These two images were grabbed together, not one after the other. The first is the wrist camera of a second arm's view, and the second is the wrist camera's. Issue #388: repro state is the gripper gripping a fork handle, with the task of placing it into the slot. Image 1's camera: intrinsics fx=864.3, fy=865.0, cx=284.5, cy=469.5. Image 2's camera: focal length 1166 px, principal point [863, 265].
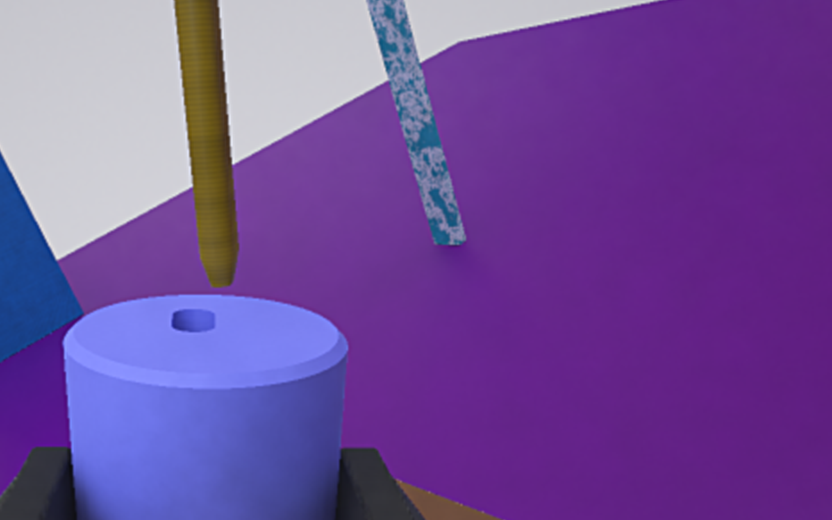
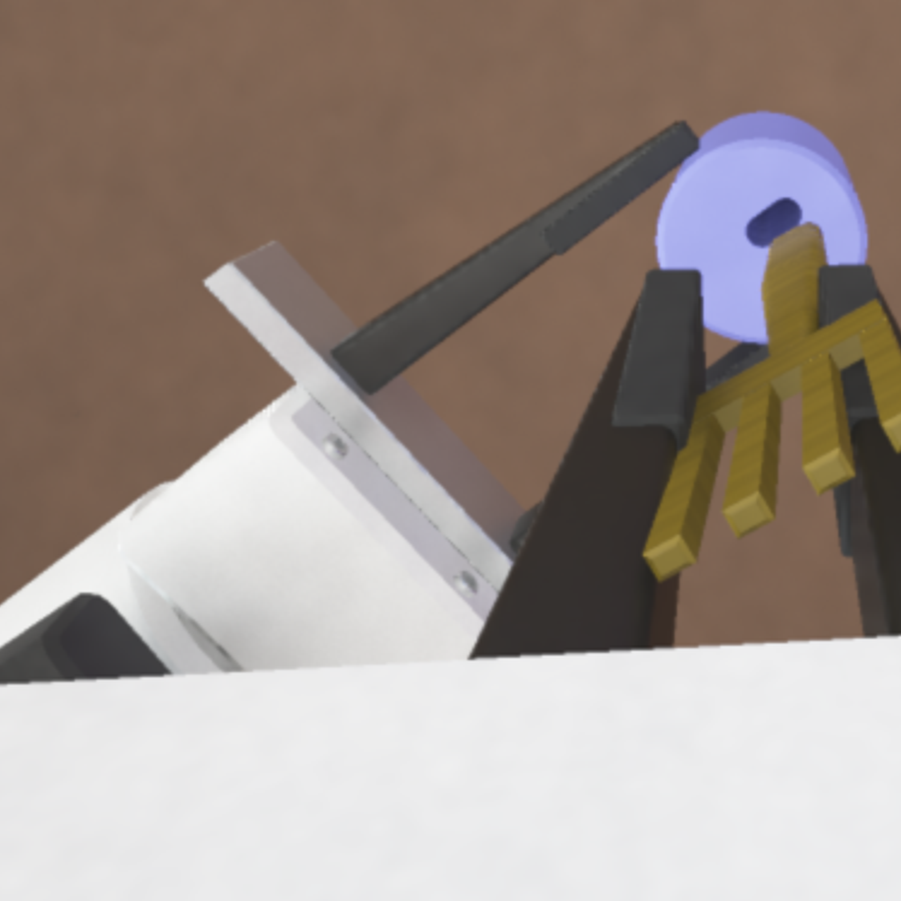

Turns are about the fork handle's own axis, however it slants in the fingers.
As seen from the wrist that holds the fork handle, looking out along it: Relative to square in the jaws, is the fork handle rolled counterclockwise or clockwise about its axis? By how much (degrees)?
counterclockwise, 28°
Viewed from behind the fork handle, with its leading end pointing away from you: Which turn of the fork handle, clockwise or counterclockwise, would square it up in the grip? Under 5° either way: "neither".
clockwise
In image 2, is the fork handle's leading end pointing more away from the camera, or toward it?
away
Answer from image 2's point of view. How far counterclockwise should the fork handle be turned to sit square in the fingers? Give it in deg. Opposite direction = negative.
-28
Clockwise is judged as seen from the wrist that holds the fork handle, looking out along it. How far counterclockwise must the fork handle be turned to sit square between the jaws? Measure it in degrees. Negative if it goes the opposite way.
-28
